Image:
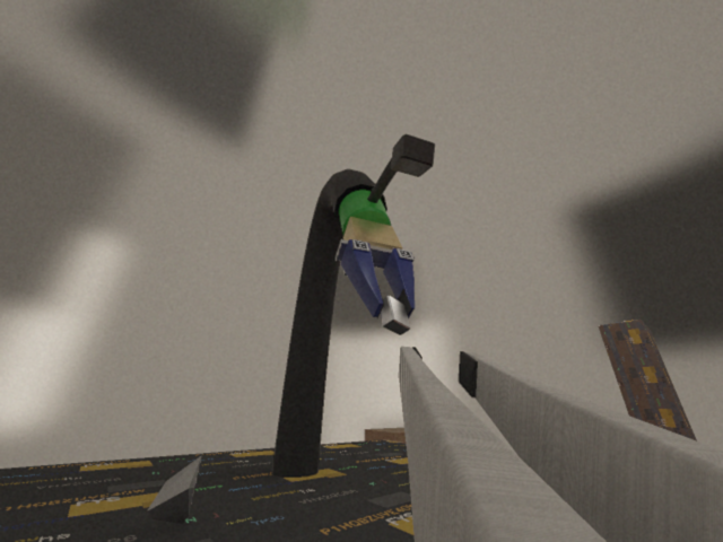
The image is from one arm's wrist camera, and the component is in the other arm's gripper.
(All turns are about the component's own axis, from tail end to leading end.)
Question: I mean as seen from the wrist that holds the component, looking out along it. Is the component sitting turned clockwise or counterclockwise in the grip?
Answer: counterclockwise
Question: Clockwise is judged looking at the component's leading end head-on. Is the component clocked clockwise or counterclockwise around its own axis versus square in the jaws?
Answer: clockwise
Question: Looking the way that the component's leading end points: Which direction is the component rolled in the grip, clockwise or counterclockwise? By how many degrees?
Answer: counterclockwise, 25.4°
